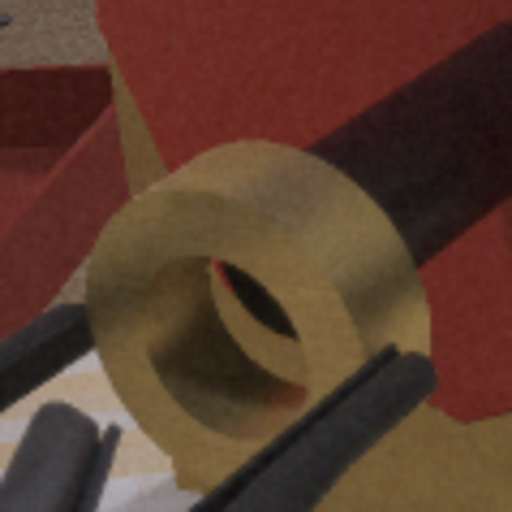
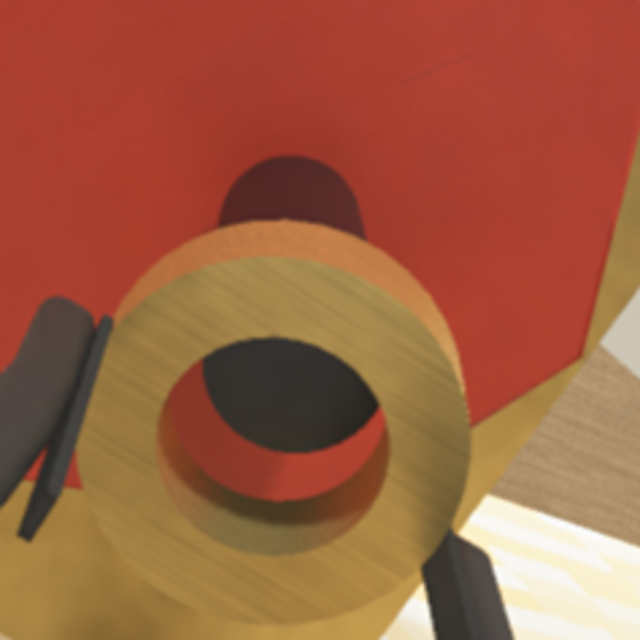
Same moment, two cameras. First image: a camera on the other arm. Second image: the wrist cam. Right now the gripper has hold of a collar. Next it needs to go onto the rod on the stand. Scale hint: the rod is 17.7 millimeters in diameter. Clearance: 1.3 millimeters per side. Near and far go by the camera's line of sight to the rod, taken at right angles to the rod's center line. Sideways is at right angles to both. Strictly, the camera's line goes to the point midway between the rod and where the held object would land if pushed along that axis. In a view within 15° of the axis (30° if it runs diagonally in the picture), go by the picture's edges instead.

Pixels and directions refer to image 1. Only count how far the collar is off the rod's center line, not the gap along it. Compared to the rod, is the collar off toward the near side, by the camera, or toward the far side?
Toward the far side, 2 mm.

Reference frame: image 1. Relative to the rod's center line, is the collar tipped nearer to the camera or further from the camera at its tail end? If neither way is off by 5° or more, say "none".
none
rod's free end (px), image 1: (289, 261)
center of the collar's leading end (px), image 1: (289, 297)
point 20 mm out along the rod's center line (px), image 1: (182, 338)
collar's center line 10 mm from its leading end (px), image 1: (236, 339)
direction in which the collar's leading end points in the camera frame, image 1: [0.53, -0.53, 0.66]
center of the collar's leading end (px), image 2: (278, 400)
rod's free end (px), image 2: (297, 364)
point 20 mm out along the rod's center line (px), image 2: (300, 437)
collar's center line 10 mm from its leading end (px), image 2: (273, 438)
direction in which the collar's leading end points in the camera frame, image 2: [0.05, -0.38, 0.92]
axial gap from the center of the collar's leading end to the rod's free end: 1 mm
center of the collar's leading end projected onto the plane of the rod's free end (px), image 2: (278, 396)
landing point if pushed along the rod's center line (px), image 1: (295, 293)
